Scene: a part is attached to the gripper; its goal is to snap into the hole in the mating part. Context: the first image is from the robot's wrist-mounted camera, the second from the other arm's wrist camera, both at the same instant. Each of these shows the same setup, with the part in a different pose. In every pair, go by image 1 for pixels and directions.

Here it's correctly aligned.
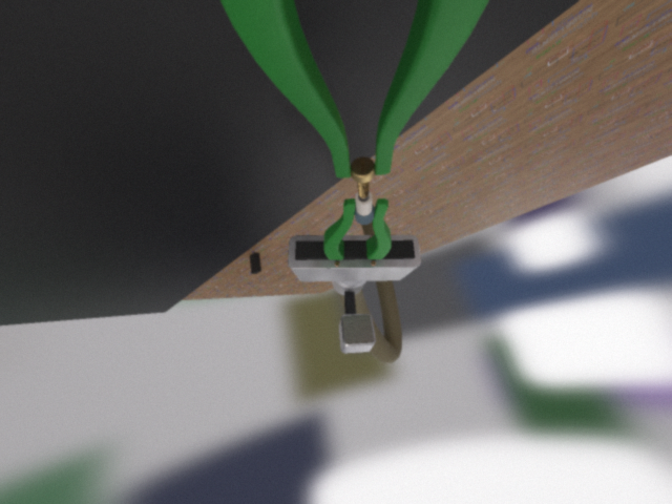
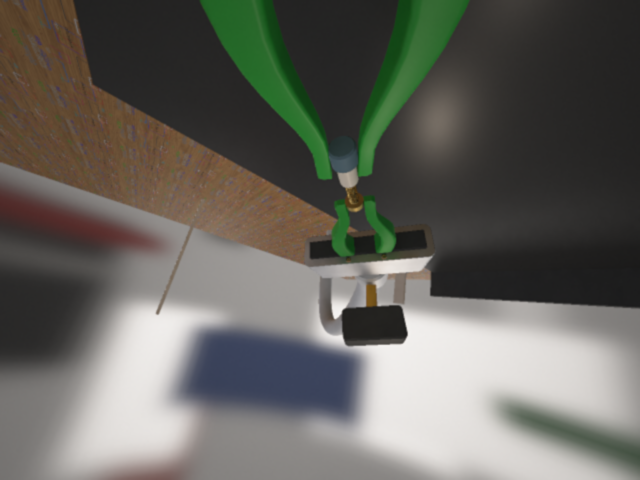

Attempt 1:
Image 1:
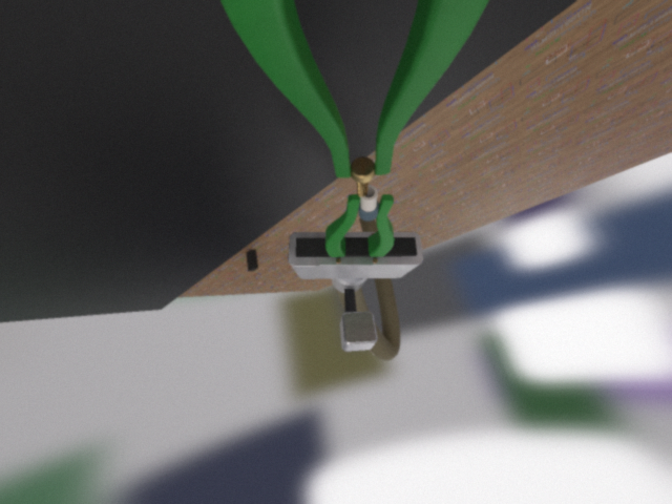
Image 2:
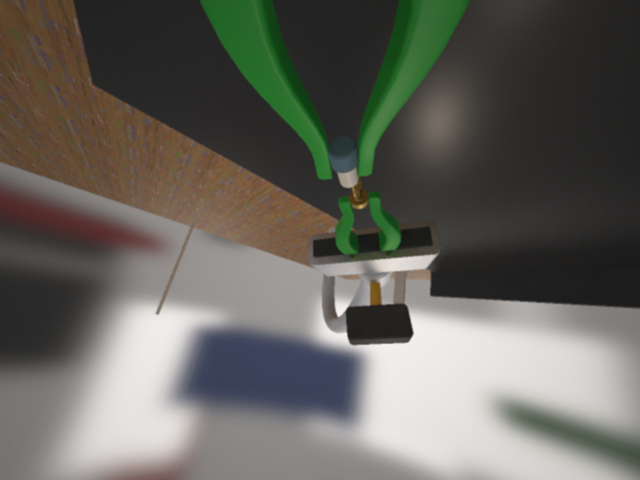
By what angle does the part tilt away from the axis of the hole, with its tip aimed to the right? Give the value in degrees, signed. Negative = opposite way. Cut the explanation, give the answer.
-1
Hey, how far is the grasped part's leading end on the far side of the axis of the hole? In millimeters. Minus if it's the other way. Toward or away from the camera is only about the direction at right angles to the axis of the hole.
-0.1
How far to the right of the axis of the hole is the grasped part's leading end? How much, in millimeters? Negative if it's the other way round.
-3.6
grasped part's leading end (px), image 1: (362, 192)
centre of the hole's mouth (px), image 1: (368, 192)
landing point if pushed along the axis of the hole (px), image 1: (362, 192)
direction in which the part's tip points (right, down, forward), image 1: [0.06, 0.27, 0.96]
